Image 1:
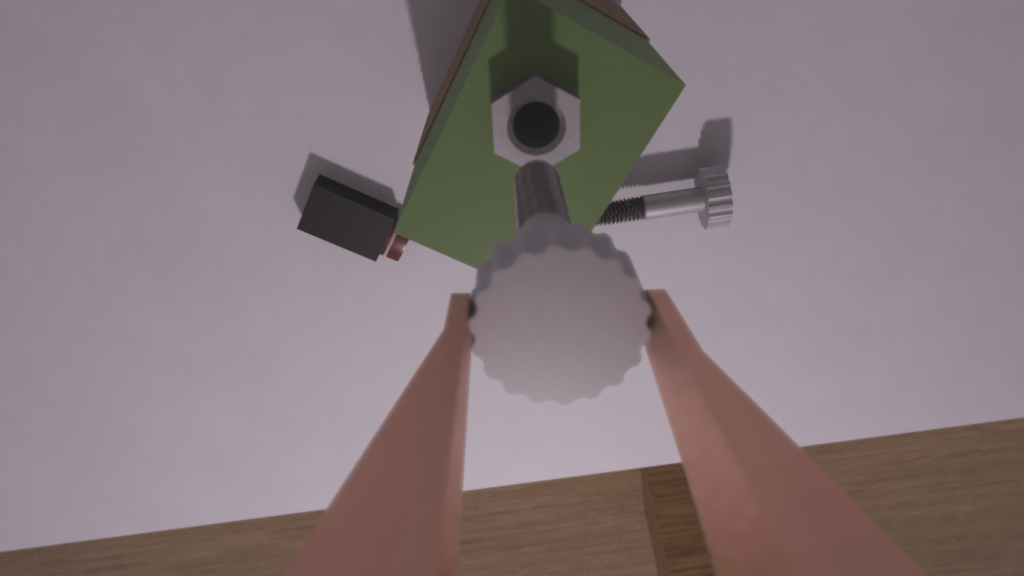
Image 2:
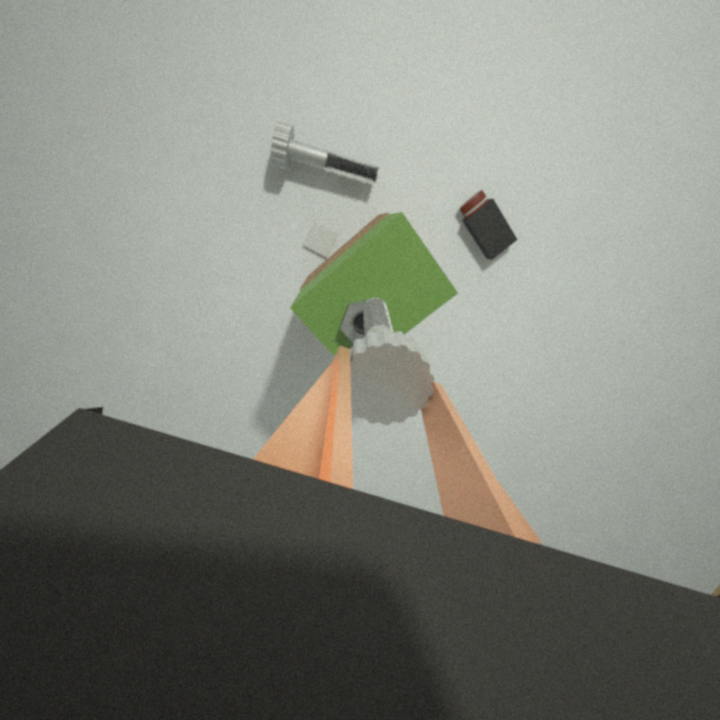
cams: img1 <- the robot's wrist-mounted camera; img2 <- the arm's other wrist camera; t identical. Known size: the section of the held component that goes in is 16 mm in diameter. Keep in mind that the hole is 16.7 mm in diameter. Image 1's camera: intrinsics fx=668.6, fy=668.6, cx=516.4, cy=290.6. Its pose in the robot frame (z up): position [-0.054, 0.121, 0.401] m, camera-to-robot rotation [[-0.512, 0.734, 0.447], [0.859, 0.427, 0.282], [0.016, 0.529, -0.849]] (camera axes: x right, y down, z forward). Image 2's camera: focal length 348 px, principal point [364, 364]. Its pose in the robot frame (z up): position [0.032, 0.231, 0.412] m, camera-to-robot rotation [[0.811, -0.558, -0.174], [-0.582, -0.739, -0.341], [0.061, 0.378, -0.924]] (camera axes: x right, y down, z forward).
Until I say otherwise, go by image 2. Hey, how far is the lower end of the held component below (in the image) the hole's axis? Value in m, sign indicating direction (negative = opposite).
-0.0141
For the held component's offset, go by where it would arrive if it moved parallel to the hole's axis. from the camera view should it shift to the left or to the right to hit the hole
to the left
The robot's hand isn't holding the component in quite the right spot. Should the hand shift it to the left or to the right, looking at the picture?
It should shift it to the left.
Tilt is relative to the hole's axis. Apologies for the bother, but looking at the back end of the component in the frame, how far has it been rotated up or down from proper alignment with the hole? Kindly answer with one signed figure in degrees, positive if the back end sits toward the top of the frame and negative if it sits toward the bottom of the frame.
-5°
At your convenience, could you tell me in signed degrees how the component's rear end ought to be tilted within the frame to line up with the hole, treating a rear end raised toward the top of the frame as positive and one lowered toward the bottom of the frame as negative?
+5°
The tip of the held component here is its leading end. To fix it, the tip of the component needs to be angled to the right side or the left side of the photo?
It needs to be angled to the left side.
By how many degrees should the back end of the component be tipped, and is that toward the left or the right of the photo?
2°, toward the right.
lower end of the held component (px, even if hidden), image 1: [536, 181]
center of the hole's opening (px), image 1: [536, 127]
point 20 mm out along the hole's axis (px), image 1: [539, 146]
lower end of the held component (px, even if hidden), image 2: [375, 308]
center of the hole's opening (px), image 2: [364, 324]
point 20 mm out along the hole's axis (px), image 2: [366, 332]
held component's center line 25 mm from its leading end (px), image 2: [376, 321]
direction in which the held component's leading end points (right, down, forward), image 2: [-0.02, -0.45, 0.89]
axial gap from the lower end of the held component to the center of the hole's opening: 0.0119 m
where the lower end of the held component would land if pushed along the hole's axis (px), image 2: [373, 304]
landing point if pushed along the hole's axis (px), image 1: [535, 168]
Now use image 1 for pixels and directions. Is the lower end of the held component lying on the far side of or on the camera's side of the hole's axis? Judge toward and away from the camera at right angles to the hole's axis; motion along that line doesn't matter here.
far side
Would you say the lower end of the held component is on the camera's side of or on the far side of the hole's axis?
far side
